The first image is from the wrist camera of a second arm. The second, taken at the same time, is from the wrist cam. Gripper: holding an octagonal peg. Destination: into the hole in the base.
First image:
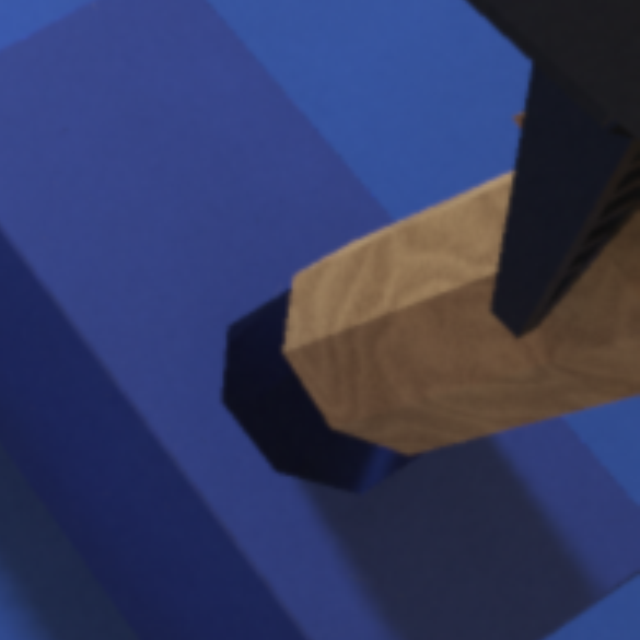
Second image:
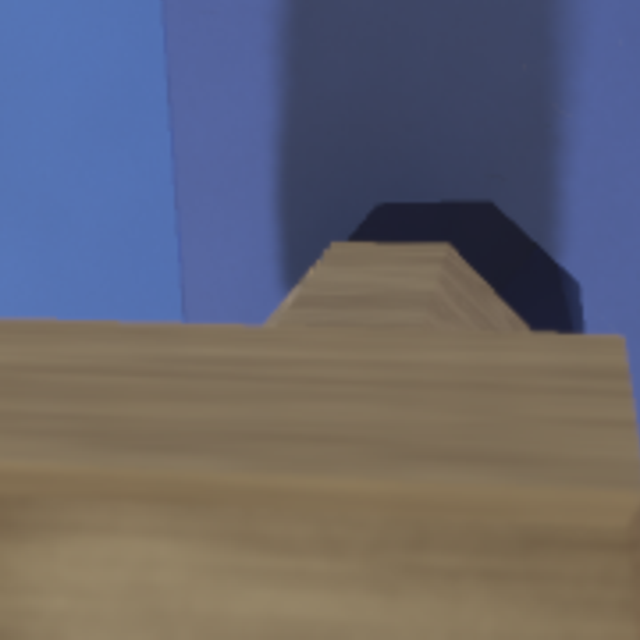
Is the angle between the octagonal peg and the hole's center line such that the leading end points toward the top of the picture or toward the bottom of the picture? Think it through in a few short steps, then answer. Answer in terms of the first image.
Leading end at (380, 346)
30 mm back along its center line: (528, 294)
If it were straight, that would be at (485, 266)
The difference has a component of 27.0 px toward the bottom of the picture
At about 8.07 px/mm, that's 27.0 / 8.07 = 3.3 mm
Its back end leans asin(3.3 / 30) = 6° that way, so its leading end points toward the top of the picture
Final answer: Up

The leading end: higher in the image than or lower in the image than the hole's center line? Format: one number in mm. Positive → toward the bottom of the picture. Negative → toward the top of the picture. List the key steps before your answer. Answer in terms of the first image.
Leading end at (380, 346), hole at (324, 389)
Gap along the axis ≈ 10.6 mm
Pushed straight in, it lands at (348, 371)
Its miss has a component of 18.5 px toward the top of the picture
Scale that way ≈ 7.11 px/mm
Offset = 18.5 / 7.11 = 2.6 mm
Final answer: -2.6

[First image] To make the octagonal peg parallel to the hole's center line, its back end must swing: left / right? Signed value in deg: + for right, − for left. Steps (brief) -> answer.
Leading end at (380, 346)
30 mm back along its center line: (528, 294)
If it were straight, that would be at (485, 266)
The difference has a component of 37.9 px right
At about 8.18 px/mm, that's 37.9 / 8.18 = 4.6 mm
Its back end leans asin(4.6 / 30) = 9° that way, so its leading end points left
Final answer: -9

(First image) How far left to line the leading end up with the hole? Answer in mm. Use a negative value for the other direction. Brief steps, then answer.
Leading end at (380, 346), hole at (324, 389)
Gap along the axis ≈ 10.6 mm
Pushed straight in, it lands at (348, 371)
Its miss has a component of 28.4 px right
Scale that way ≈ 7.12 px/mm
Offset = 28.4 / 7.12 = 4.0 mm
Final answer: 4.0
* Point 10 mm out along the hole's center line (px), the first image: (353, 366)
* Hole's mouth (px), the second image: (446, 348)
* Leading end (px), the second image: (399, 402)
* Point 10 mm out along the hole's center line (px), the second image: (450, 395)
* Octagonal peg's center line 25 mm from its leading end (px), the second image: (371, 489)
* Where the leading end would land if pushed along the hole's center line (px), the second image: (399, 352)
